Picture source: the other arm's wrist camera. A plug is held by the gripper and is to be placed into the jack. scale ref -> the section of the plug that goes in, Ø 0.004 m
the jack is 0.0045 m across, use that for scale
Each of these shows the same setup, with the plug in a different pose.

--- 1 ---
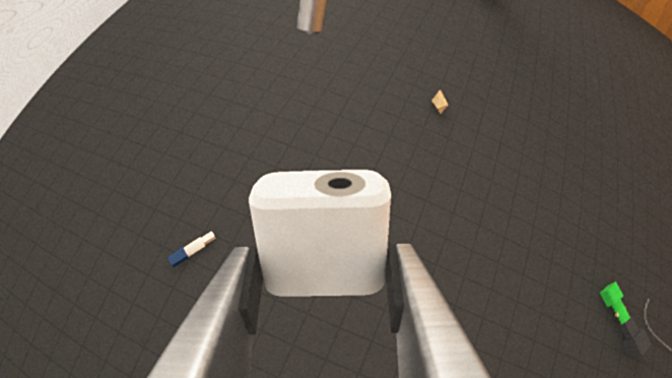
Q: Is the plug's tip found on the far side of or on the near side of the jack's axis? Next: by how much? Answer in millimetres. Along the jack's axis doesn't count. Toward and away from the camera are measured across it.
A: near side, 0.6 mm
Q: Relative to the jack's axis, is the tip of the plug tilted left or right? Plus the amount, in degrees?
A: left, 10 degrees
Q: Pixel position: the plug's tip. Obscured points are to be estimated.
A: (309, 32)
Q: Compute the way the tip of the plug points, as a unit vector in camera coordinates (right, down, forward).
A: [-0.17, 0.66, 0.73]
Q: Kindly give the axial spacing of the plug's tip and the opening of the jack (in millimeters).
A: 27.6 mm

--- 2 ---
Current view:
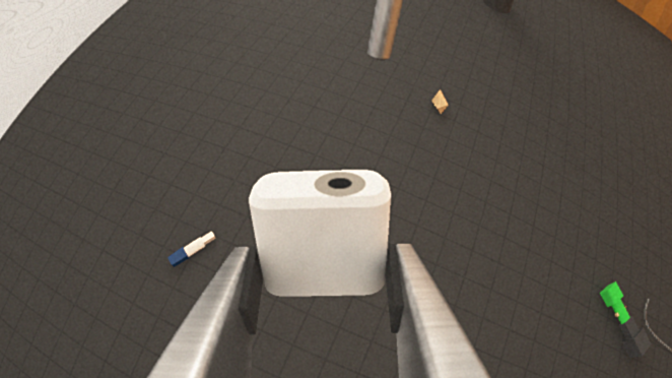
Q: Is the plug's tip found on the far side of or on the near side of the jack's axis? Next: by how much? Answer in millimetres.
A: far side, 4.1 mm
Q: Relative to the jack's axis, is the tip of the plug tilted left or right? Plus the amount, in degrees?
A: left, 8 degrees
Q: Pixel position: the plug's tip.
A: (378, 57)
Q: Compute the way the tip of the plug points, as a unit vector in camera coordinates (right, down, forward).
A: [-0.13, 0.58, 0.80]
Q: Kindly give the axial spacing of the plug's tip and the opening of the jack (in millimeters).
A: 22.6 mm

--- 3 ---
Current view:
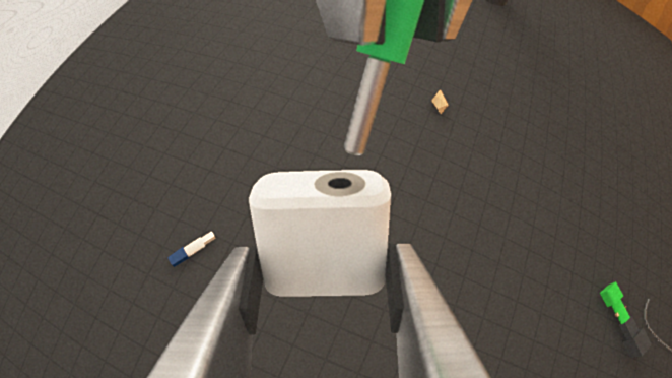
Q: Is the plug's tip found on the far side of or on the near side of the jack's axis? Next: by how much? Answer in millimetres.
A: far side, 2.0 mm
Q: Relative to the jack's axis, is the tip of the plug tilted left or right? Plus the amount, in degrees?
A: left, 15 degrees
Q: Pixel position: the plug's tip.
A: (353, 152)
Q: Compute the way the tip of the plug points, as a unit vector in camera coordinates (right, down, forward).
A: [-0.24, 0.79, 0.56]
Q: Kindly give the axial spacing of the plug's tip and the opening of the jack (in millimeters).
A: 5.3 mm

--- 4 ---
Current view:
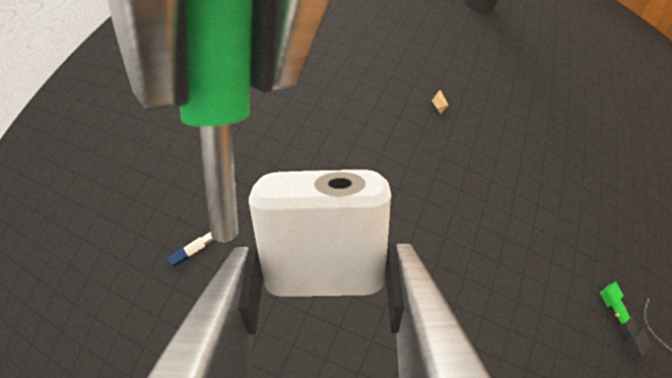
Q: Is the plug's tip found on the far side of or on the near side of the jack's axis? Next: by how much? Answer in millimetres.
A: near side, 16.3 mm
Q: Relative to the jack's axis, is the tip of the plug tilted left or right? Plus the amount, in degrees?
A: left, 6 degrees
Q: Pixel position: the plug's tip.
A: (224, 236)
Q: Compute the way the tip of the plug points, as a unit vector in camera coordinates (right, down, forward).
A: [-0.10, 0.75, 0.65]
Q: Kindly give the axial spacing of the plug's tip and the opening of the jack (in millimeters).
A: 2.5 mm
